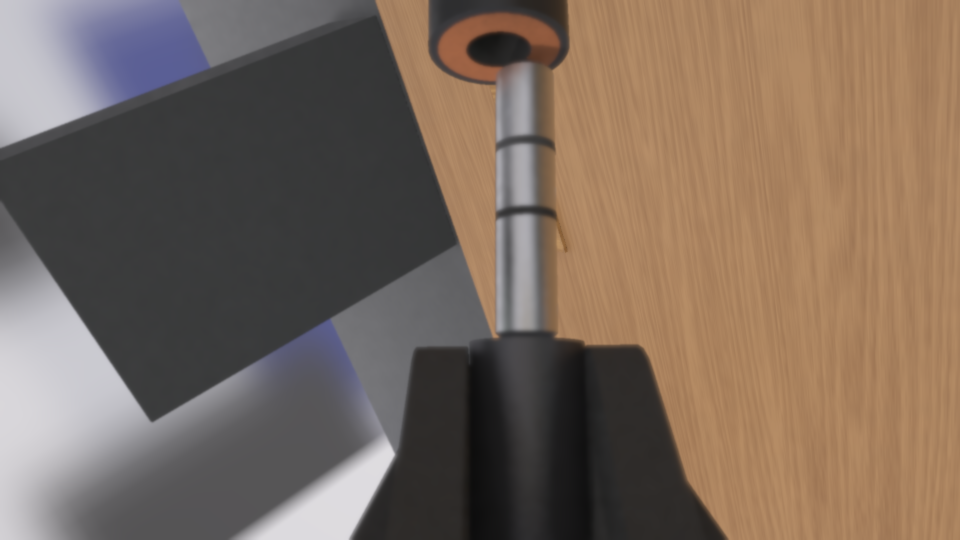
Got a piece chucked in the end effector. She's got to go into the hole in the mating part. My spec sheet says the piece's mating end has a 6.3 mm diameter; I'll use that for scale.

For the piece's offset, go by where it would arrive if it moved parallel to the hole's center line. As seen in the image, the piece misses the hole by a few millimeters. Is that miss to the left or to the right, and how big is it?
To the right, 2.8 mm

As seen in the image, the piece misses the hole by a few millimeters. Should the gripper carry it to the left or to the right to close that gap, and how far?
To the left, 2.8 mm

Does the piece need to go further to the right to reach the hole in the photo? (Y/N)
N

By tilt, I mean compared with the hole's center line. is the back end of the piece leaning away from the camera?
yes

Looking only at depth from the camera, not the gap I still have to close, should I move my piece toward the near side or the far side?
Toward the near side.

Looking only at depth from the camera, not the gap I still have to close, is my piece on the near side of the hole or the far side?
It's on the far side.
